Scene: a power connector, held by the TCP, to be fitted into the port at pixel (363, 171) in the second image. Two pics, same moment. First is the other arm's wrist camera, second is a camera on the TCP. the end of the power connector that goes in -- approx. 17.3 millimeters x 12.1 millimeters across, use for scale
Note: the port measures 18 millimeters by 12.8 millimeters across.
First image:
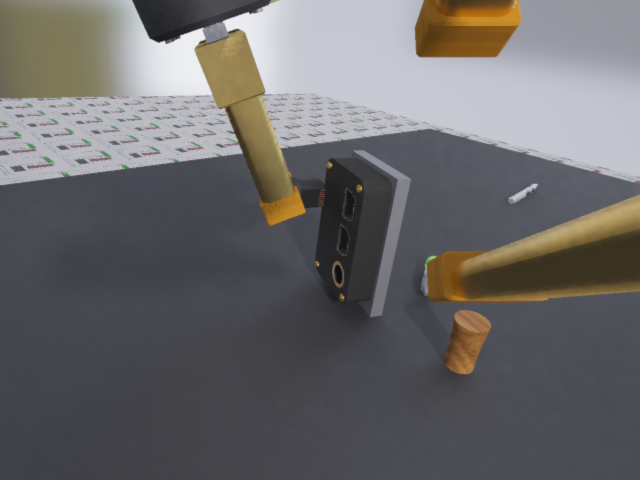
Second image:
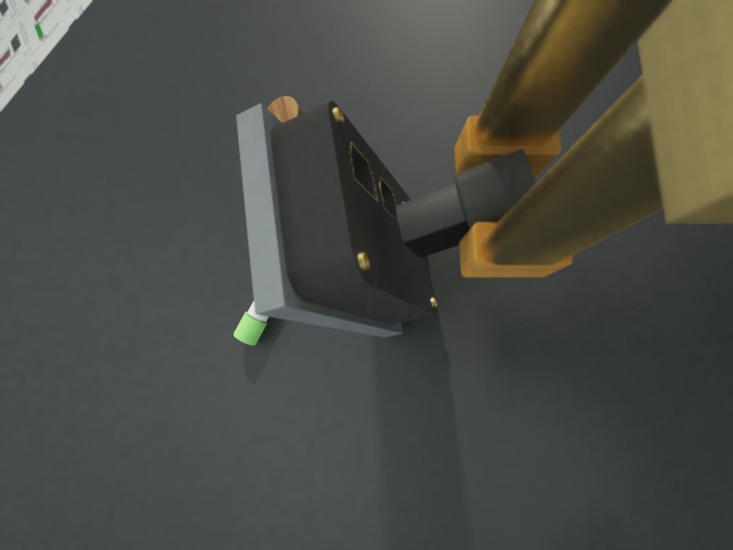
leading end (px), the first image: [320, 194]
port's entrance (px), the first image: [348, 205]
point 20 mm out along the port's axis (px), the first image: [318, 207]
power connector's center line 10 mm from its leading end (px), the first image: [306, 194]
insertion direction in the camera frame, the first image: [0.92, -0.06, 0.38]
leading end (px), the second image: [406, 232]
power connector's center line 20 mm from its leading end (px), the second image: [475, 207]
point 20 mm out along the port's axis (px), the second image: [425, 148]
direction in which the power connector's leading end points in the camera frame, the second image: [-0.89, 0.29, 0.34]
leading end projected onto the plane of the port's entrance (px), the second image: [377, 241]
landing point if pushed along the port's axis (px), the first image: [333, 193]
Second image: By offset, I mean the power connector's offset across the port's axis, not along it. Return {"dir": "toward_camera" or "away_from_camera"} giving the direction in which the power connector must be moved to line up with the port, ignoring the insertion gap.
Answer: {"dir": "away_from_camera"}
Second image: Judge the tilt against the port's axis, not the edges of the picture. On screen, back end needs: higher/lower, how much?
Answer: Lower, 2.4°
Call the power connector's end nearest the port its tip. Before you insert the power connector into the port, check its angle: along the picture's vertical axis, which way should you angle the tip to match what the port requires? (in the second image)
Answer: Up
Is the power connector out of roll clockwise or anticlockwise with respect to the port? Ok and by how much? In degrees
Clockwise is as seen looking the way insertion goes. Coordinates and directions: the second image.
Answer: 0.0 degrees
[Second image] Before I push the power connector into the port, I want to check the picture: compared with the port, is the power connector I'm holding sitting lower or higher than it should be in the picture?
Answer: lower
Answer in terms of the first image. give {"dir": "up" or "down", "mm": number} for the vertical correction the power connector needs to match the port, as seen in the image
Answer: {"dir": "down", "mm": 8.2}
